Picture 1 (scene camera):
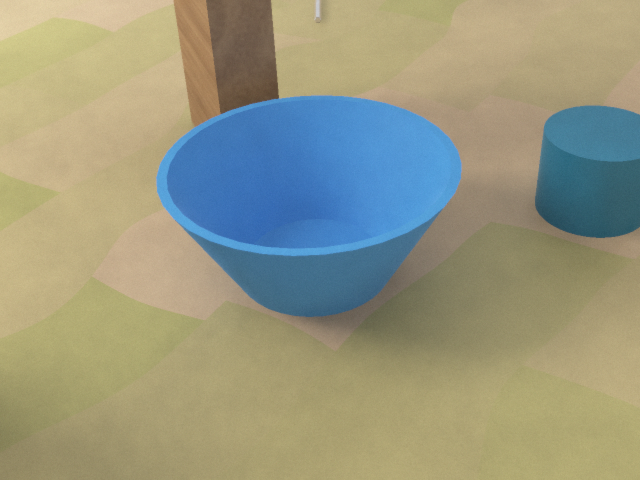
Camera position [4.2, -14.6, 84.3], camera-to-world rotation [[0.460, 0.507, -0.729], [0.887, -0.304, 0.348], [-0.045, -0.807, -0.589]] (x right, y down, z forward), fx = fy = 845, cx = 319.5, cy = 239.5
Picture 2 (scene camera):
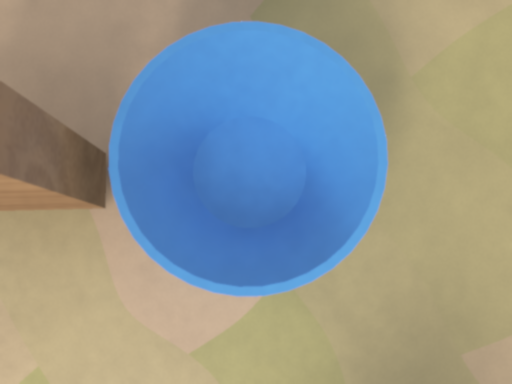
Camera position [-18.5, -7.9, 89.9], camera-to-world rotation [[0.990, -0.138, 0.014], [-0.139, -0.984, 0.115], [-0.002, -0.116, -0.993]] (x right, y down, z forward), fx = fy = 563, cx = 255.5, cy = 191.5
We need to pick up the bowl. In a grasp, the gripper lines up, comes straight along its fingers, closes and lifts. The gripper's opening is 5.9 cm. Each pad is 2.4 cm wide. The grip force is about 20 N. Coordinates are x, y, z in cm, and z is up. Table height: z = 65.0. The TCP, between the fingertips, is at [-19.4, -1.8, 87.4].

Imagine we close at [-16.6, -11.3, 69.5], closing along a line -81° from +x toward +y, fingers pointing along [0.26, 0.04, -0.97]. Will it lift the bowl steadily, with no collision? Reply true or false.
false
